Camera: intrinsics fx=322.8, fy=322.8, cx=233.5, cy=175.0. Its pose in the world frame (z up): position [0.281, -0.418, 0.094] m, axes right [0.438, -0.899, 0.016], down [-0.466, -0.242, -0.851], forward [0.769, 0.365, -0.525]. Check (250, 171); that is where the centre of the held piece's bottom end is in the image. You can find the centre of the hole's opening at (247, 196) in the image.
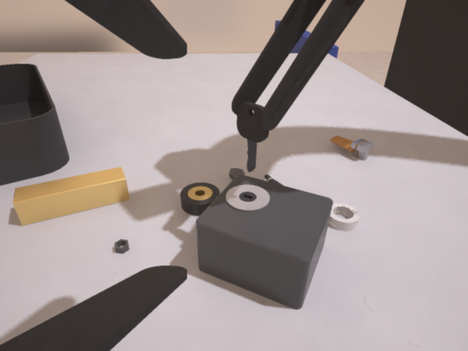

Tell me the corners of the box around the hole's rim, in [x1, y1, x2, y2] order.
[242, 194, 253, 199]

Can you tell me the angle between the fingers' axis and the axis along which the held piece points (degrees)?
43°

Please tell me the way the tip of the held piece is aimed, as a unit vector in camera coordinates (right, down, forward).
[-0.02, 0.85, 0.52]

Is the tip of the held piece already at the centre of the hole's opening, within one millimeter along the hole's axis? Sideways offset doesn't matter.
No

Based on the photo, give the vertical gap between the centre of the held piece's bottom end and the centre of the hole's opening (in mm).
22 mm

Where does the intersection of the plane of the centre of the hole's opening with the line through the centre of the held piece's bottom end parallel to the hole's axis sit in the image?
(248, 197)

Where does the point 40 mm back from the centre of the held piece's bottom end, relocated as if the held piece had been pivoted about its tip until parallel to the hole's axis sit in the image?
(253, 113)

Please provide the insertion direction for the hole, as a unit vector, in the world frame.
[0.00, 0.00, -1.00]

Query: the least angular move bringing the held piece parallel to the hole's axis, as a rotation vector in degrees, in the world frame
[0, 0, 0]

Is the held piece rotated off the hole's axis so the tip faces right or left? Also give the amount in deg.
0°

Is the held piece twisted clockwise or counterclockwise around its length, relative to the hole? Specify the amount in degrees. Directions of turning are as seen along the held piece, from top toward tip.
Can't tell exactly from this view: somewhere between 21° clockwise and 24° counterclockwise. A closer look or another angle would help.

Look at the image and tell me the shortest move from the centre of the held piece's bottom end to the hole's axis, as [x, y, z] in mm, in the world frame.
[0.9, 1.3, 0.0]

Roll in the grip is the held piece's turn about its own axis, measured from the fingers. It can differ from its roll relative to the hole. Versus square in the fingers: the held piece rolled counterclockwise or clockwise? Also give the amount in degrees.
Hard to tell from this view: somewhere between 30° clockwise and 15° counterclockwise. A closer look or another angle would help.

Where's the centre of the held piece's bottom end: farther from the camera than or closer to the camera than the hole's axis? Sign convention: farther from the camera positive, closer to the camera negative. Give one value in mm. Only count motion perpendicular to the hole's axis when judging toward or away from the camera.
-1
